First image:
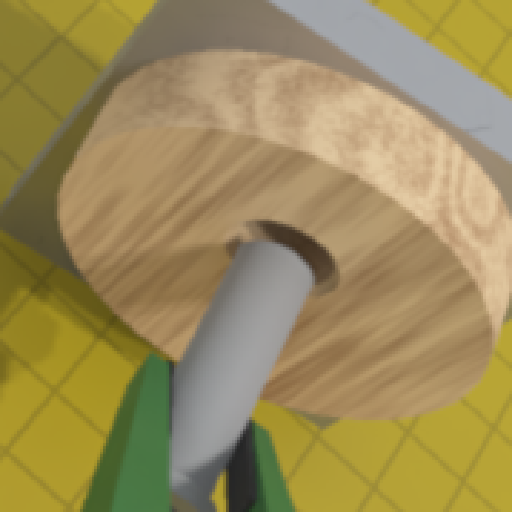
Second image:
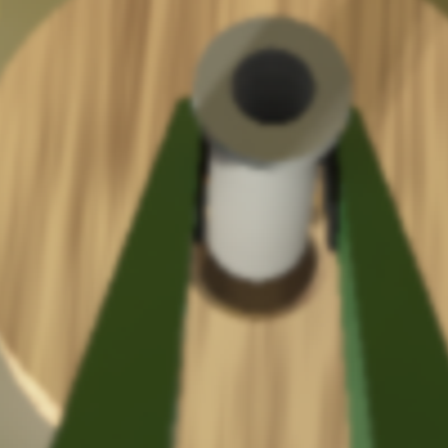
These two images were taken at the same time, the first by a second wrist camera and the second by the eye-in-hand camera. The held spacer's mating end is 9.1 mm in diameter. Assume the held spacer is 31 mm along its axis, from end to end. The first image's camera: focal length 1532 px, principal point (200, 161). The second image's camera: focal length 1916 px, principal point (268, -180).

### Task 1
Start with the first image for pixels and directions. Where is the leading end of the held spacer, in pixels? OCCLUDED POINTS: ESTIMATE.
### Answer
(274, 267)

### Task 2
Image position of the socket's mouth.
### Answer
(281, 259)

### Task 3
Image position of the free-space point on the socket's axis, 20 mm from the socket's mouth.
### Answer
(215, 412)

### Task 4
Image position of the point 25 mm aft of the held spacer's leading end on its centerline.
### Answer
(180, 455)

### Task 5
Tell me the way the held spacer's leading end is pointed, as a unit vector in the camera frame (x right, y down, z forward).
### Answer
[0.41, -0.71, 0.58]

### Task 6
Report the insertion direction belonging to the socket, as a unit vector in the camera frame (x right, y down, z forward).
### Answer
[0.37, -0.73, 0.57]

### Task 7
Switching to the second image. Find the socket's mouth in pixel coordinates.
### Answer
(257, 249)

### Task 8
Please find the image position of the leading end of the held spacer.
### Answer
(257, 230)

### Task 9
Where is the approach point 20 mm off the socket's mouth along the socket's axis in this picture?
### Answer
(255, 164)

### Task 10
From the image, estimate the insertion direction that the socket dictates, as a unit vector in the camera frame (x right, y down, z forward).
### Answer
[0.00, 0.53, 0.85]

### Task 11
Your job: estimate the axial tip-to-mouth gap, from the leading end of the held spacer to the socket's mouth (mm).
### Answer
0 mm

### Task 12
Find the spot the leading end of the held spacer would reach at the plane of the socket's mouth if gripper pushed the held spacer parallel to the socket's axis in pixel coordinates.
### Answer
(257, 232)

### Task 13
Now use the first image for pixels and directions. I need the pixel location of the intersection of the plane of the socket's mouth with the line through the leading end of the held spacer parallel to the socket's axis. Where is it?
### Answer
(275, 265)

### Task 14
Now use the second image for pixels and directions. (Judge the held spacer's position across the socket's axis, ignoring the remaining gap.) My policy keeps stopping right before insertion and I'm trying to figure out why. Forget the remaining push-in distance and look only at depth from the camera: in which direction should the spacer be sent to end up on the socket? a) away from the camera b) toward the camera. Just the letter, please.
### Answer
b

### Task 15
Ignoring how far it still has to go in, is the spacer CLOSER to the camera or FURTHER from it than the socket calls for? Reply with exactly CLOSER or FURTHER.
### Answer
FURTHER

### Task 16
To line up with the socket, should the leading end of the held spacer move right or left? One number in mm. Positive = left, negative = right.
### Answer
0

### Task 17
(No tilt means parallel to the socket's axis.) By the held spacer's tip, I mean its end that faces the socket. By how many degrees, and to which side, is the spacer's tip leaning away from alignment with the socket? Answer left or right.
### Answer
3 degrees, left

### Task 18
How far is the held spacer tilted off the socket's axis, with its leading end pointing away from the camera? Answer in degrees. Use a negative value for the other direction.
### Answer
0
